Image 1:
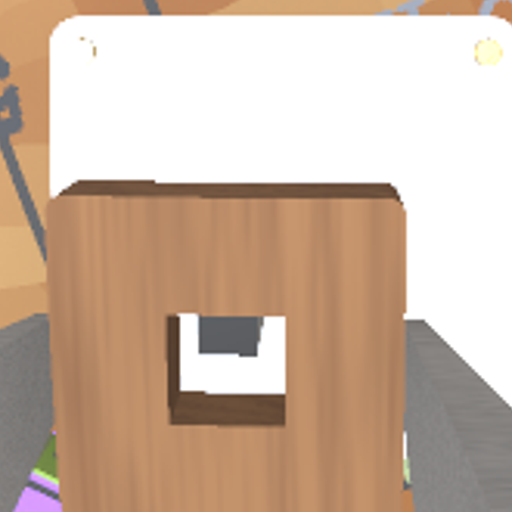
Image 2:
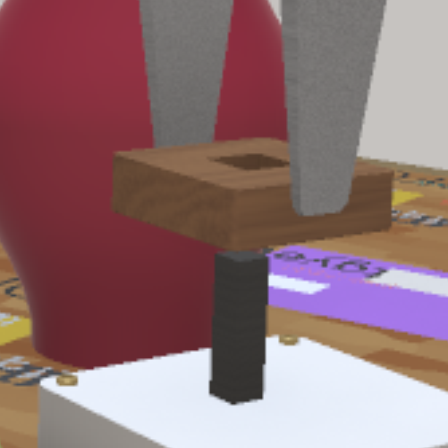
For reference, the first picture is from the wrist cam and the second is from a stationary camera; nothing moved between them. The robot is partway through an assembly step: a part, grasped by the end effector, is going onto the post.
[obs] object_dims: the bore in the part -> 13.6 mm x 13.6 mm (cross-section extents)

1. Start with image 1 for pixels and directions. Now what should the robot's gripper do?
It's lined up and straight, so guide it straight on.
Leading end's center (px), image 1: (233, 341)
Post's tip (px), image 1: (227, 327)
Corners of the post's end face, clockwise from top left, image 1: (197, 298), (256, 299), (257, 356), (198, 355)
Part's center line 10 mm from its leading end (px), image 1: (226, 367)
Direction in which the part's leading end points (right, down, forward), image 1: [0.00, 0.00, 1.00]
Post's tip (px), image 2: (242, 255)
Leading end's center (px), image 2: (250, 219)
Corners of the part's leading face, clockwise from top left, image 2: (107, 210), (264, 191), (395, 229), (233, 253)
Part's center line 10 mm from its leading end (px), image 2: (252, 170)
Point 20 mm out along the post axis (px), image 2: (246, 157)
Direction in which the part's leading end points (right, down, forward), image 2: [-0.04, 0.99, 0.14]
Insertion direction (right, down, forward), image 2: [-0.04, 0.99, 0.14]
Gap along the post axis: 7.5 mm
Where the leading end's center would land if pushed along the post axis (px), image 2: (248, 256)
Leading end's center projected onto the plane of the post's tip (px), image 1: (238, 325)
